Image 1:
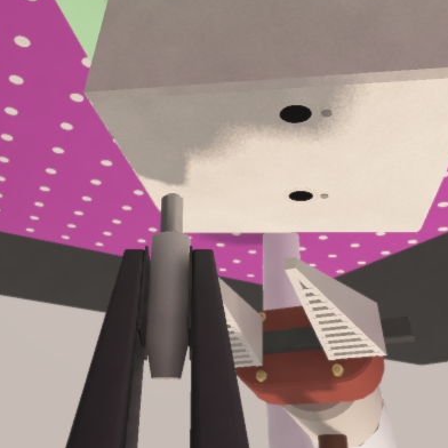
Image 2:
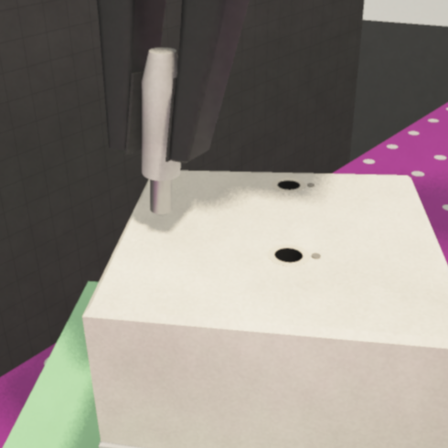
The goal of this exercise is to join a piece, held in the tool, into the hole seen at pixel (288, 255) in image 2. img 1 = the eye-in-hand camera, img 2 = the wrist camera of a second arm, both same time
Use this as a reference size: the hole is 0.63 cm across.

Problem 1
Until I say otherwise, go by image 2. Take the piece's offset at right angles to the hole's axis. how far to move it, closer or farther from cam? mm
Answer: closer, 13 mm
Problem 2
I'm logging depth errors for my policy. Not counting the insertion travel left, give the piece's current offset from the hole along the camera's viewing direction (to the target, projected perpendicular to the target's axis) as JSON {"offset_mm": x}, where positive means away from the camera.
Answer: {"offset_mm": 13}
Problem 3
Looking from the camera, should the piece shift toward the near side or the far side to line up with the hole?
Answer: Near side
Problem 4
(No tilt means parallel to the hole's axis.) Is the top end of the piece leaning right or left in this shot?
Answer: Right.
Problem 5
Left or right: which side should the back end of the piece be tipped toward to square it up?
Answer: Left
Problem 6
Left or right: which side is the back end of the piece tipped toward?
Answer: Right
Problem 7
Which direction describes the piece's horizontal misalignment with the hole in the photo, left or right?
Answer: Left
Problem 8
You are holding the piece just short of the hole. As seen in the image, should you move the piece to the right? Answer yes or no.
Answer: Yes
